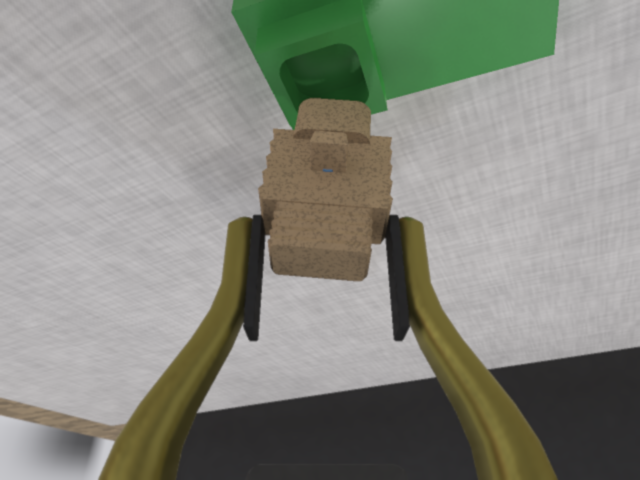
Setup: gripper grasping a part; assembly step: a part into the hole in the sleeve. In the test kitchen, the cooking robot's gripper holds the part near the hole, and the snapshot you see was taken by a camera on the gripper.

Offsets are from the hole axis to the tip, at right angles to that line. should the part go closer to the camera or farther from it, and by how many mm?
closer to the camera, 7.0 mm
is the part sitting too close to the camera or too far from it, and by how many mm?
too far from the camera, 7.0 mm
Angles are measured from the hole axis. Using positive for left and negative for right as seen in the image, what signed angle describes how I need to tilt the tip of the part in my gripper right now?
5°
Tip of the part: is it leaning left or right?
Right.
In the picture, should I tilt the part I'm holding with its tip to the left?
Yes
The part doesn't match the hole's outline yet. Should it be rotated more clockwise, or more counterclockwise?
It should be rotated more counterclockwise.
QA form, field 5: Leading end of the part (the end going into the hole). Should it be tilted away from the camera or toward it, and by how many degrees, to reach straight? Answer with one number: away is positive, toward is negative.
-5°
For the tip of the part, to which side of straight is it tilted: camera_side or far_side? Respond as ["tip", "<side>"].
["tip", "far_side"]
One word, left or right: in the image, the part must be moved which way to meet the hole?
left
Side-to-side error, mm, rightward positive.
2.3 mm
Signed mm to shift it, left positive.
2.3 mm
